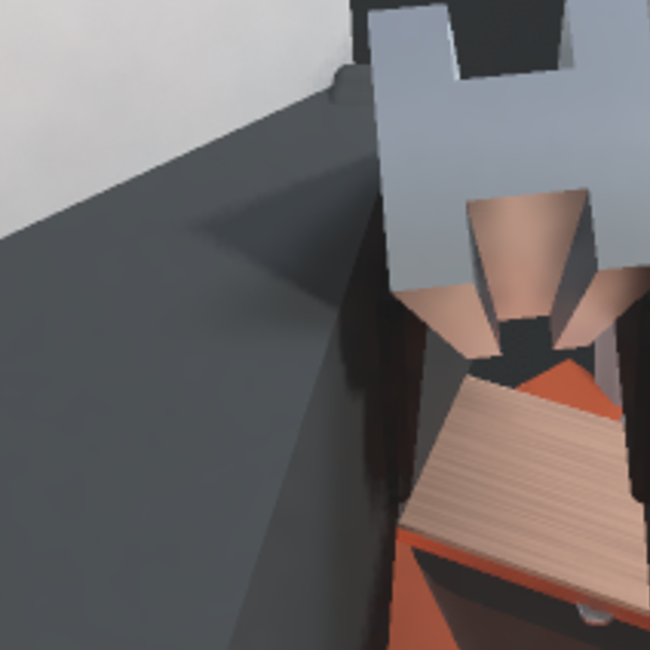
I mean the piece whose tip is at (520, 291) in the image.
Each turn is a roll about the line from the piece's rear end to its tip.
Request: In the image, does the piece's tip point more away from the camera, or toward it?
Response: Away
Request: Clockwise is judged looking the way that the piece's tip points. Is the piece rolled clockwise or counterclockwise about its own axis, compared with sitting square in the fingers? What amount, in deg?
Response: 6 degrees counterclockwise
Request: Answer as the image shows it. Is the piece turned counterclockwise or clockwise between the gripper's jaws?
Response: Counterclockwise
